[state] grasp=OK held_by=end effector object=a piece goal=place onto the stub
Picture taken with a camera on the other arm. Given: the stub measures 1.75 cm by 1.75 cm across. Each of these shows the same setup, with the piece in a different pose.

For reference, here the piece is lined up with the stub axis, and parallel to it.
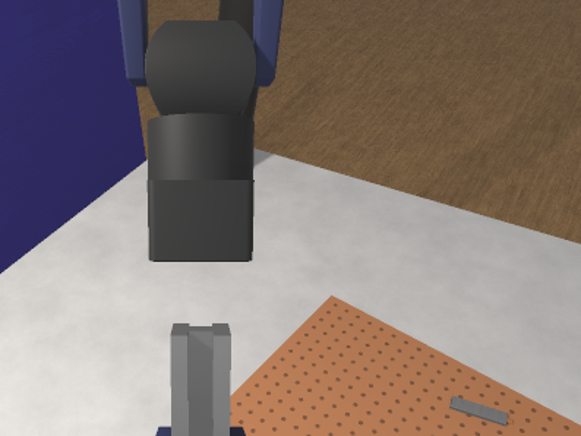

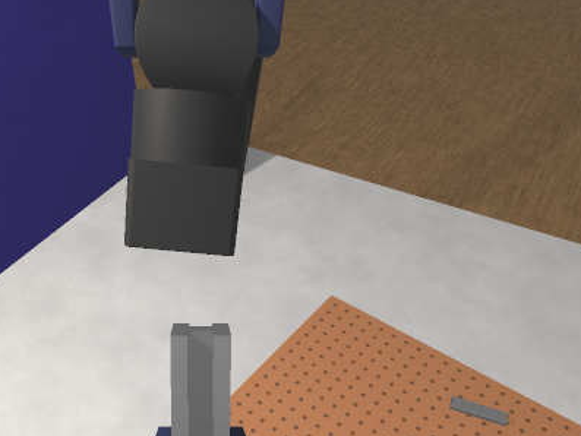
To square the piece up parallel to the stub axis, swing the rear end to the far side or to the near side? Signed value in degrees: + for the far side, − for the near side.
+6
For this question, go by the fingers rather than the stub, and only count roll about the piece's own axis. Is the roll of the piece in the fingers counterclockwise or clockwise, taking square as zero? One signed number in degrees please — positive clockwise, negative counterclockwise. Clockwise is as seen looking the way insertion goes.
0
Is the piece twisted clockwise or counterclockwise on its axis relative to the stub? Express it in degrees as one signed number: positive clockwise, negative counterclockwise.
0
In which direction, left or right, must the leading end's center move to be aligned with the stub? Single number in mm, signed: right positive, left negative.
+5.6
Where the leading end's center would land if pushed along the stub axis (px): (181, 335)

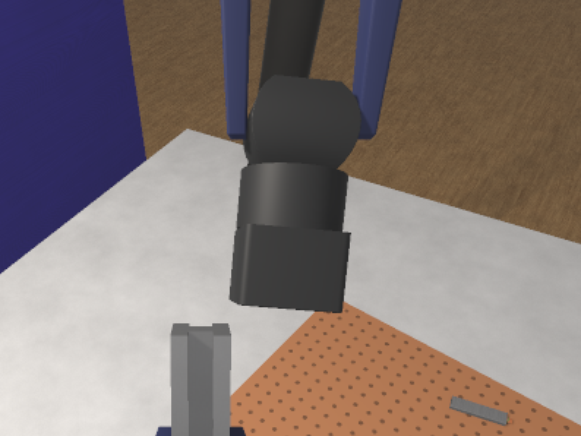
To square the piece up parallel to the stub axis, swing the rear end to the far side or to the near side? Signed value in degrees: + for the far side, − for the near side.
-7
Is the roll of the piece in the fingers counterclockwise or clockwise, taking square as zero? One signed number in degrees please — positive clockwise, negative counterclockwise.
-5
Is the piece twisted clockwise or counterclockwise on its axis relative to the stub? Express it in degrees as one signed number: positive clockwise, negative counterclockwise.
-2
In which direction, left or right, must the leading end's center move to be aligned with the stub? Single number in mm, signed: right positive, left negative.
-23.6
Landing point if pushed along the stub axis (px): (280, 333)

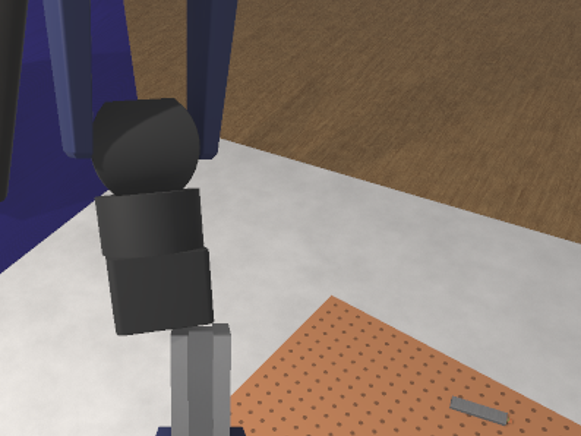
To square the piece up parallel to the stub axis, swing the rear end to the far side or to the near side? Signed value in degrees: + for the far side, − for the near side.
+4
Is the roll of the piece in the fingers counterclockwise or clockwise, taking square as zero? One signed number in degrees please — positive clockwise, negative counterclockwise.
+17
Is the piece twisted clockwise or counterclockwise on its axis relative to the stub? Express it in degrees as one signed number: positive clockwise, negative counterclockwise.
-11
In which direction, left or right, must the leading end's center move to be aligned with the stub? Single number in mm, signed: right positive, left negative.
+12.1
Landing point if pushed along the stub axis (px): (160, 327)

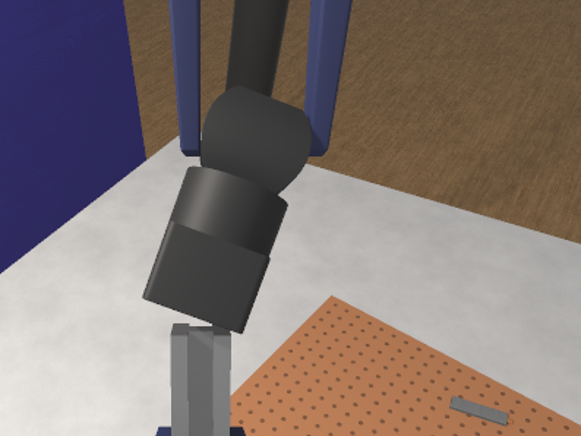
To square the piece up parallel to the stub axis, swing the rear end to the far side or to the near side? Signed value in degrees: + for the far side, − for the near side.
-7
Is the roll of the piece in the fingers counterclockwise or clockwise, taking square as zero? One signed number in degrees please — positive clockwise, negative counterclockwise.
-1
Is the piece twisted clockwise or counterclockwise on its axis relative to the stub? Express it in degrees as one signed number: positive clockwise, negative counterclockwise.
0
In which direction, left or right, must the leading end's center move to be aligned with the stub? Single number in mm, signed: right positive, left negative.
+2.5
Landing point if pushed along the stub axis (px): (192, 334)
